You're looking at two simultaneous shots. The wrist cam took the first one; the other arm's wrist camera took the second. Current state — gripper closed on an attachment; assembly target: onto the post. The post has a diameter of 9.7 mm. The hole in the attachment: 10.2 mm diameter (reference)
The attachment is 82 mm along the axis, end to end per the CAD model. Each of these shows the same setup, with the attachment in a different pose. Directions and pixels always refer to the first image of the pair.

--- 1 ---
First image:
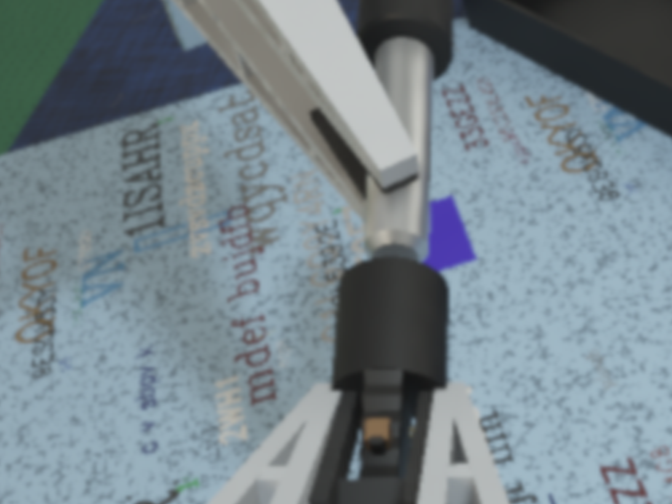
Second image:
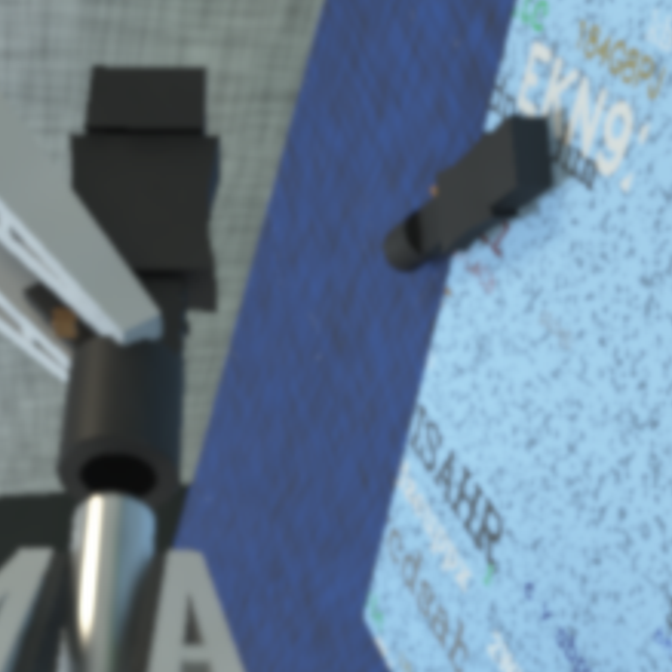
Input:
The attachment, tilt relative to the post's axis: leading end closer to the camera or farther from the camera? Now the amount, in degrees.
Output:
0°
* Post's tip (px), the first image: (395, 256)
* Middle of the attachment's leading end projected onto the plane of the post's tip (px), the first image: (395, 256)
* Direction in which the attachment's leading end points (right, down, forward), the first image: [-0.02, -0.90, 0.44]
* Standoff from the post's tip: 5.3 mm

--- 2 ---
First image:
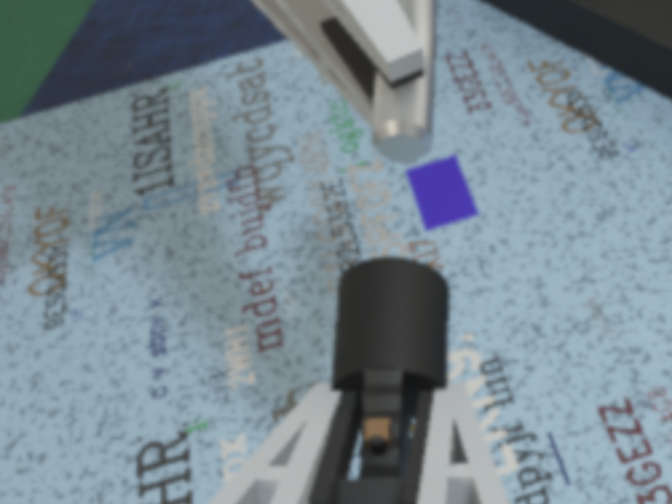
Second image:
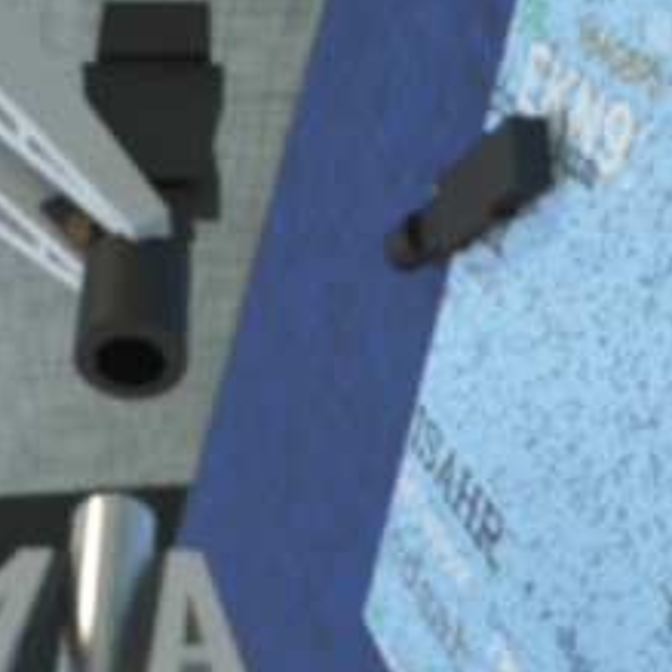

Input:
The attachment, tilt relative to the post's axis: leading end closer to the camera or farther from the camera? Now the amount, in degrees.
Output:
0°
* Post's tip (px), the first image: (401, 149)
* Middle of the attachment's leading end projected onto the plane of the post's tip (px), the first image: (401, 150)
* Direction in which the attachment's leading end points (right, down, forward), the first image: [-0.02, -0.90, 0.44]
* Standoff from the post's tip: 25.5 mm
